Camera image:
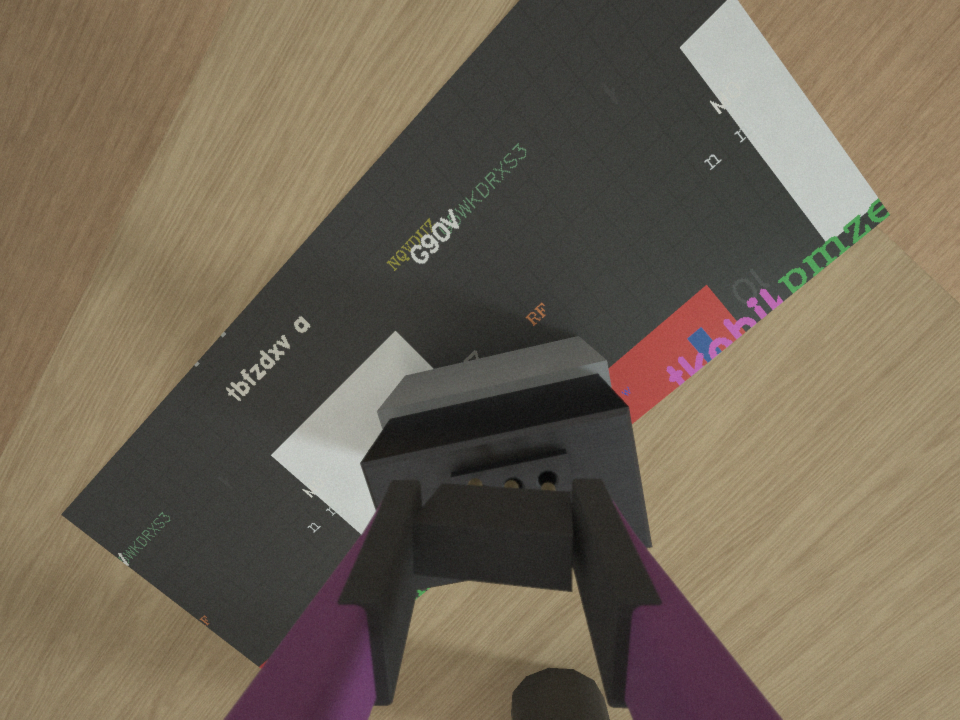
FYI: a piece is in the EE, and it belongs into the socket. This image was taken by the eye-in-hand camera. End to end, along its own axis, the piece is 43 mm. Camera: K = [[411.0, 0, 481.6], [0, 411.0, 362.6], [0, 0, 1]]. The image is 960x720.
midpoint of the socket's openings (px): (513, 487)
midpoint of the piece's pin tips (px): (511, 487)
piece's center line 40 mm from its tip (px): (491, 548)
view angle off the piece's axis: 21°
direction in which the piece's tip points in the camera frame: [0.19, -0.06, 0.98]
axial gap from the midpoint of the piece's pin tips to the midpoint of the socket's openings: 6.6 mm
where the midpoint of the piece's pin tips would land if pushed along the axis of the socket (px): (510, 477)
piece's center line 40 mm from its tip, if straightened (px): (518, 577)

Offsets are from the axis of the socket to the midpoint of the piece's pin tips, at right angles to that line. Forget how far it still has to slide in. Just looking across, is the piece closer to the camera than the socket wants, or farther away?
closer

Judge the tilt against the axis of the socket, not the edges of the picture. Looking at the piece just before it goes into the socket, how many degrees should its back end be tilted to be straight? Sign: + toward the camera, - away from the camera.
-11°

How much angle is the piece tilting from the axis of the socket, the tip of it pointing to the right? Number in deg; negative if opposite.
8

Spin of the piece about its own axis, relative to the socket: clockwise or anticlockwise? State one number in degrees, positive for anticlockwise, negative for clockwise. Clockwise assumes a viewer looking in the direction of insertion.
-12
